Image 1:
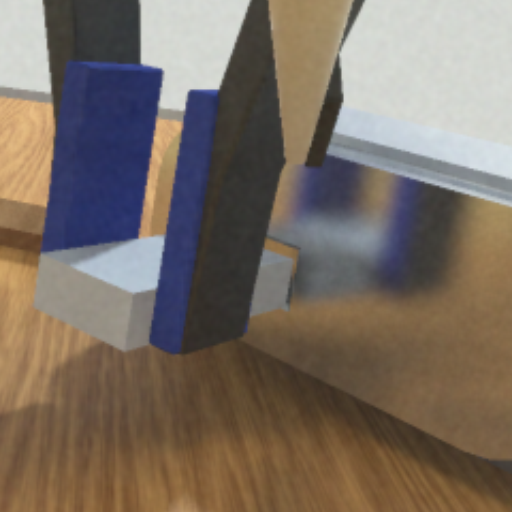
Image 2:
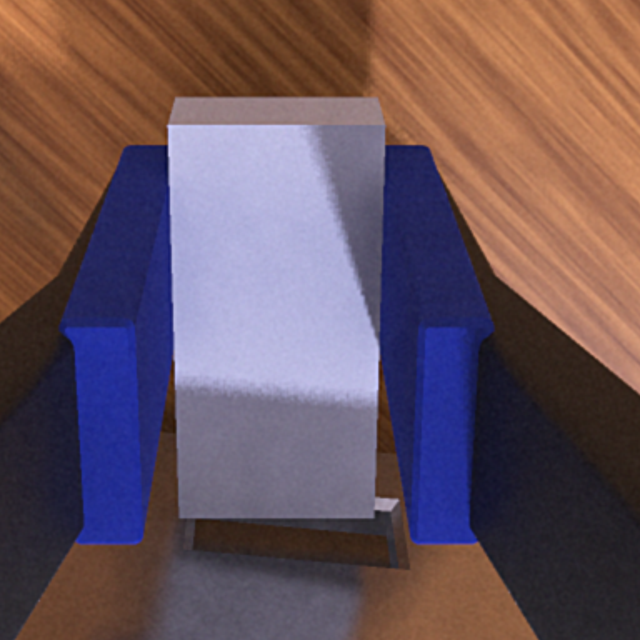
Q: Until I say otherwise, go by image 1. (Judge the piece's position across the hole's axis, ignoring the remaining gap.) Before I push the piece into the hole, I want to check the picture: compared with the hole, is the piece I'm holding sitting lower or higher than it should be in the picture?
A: lower

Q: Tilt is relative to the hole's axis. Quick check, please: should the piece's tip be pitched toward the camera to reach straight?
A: Yes

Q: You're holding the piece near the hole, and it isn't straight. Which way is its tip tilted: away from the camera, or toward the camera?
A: away

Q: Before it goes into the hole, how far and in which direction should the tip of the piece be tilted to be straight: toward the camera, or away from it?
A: 6° toward the camera

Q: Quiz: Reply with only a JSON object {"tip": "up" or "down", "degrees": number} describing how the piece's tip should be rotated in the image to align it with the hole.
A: {"tip": "down", "degrees": 2}

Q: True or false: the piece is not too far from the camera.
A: True

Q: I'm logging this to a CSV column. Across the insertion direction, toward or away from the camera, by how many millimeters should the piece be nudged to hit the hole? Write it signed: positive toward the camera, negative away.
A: -2.4
